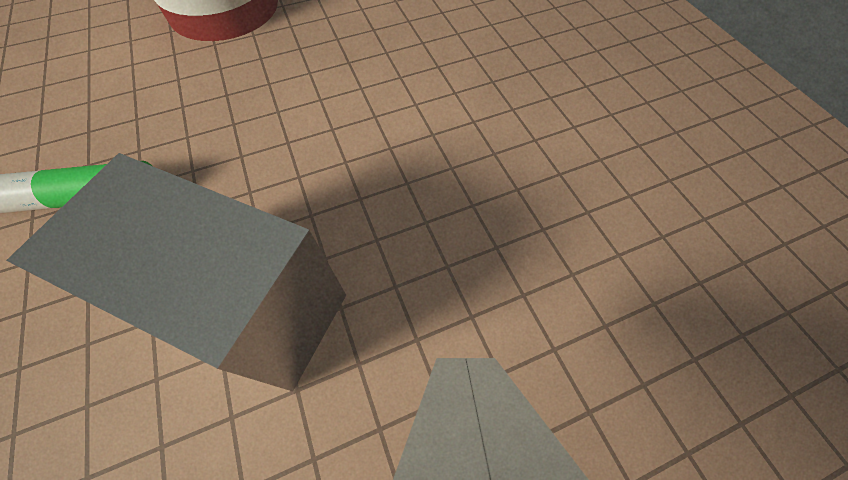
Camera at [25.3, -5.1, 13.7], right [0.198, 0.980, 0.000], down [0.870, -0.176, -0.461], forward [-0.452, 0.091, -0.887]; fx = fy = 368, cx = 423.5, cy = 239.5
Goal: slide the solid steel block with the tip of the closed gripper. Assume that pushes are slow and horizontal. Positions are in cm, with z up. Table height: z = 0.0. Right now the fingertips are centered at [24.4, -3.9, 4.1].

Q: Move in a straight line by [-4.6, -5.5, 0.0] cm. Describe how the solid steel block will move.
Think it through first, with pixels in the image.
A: The push goes from [464, 376] to [240, 250].
In the image, it goes mostly left.
The center of mass is at [212, 281]. Projected to the push's height, it's at [187, 263].
The push's line passes above the center of mass.
Pushing left, above the center of mass, turns it counterclockwise.
Answer: It slides, and turns counterclockwise by about 10° (seen from above).
